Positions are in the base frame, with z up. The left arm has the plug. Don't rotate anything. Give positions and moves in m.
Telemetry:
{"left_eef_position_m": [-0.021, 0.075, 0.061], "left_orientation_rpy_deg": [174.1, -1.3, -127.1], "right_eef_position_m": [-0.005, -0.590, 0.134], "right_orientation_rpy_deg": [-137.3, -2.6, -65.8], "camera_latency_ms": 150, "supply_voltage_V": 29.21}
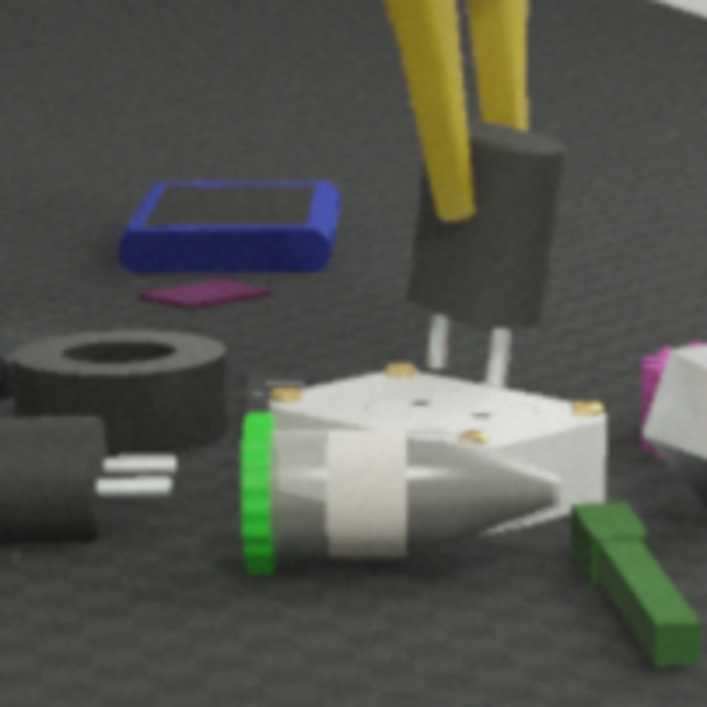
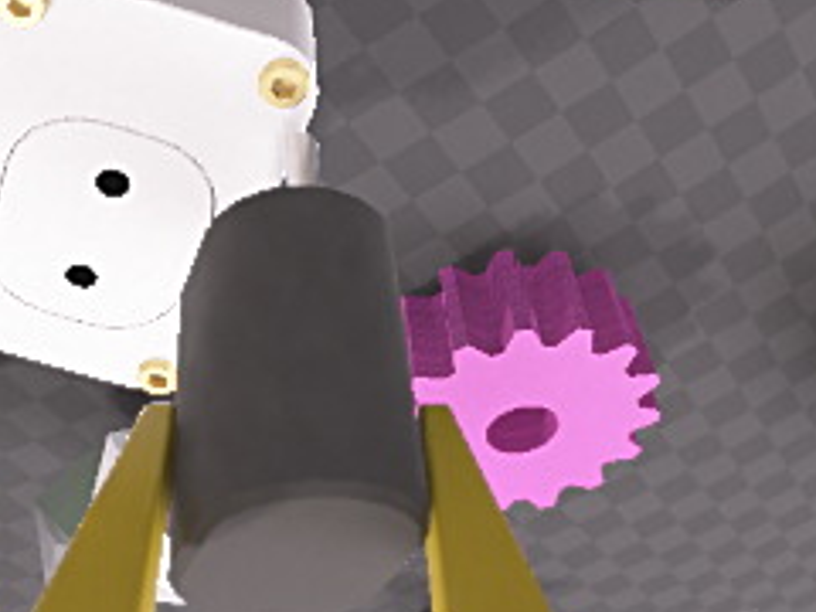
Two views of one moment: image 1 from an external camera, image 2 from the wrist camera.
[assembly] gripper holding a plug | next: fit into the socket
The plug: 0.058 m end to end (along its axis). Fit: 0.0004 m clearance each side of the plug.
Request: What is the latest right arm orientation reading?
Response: [-137.3, -2.6, -65.8]
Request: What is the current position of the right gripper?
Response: [-0.005, -0.590, 0.134]
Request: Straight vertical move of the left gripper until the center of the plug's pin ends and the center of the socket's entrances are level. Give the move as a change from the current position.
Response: [0.000, 0.000, -0.001]
